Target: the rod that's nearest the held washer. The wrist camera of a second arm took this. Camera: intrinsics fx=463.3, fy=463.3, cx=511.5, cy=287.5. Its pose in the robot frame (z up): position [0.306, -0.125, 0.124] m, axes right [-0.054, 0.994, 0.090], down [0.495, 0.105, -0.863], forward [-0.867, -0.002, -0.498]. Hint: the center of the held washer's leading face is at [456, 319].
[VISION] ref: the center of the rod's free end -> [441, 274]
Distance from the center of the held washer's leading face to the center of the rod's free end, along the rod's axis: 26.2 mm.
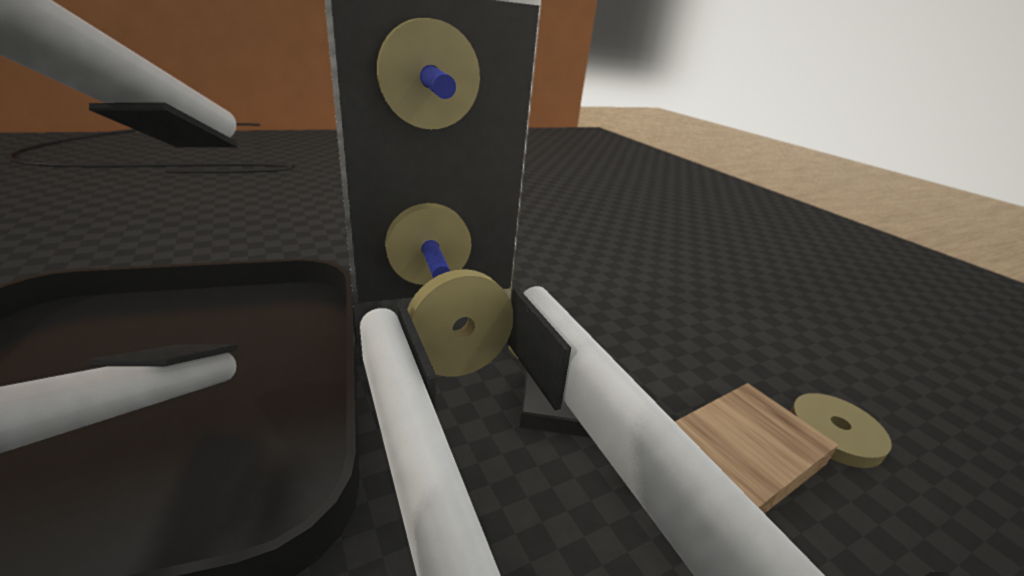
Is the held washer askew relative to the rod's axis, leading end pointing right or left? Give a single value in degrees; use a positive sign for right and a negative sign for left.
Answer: -9
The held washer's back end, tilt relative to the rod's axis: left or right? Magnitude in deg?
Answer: Right, 9 degrees
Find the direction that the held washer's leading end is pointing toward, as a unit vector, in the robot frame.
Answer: [-0.87, -0.48, -0.13]
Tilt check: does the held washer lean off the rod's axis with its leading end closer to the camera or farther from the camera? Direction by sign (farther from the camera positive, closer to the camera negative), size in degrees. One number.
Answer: 5
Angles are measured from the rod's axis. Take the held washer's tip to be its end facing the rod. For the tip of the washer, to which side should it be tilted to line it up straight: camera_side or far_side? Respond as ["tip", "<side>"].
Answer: ["tip", "camera_side"]
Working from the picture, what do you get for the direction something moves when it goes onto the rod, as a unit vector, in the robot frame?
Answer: [-0.93, -0.38, 0.00]
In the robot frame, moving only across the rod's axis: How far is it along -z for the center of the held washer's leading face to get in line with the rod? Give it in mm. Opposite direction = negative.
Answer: -1.0
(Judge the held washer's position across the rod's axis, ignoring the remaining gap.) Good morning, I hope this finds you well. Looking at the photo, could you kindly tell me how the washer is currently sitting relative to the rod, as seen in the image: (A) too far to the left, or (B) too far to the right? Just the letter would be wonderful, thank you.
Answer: A
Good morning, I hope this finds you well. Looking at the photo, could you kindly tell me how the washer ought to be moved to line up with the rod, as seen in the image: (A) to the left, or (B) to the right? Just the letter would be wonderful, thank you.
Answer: B
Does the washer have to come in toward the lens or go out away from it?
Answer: in
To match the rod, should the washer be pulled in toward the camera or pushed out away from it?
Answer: Pulled in
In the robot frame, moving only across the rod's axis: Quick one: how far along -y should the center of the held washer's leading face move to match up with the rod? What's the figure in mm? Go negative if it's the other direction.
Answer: -0.8
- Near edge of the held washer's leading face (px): [437, 275]
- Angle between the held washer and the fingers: 6 degrees
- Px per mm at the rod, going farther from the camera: 2.5
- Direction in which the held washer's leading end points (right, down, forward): [-0.44, -0.36, 0.82]
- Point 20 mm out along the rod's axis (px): [455, 305]
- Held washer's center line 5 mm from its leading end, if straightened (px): [461, 329]
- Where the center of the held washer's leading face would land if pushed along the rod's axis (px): [439, 277]
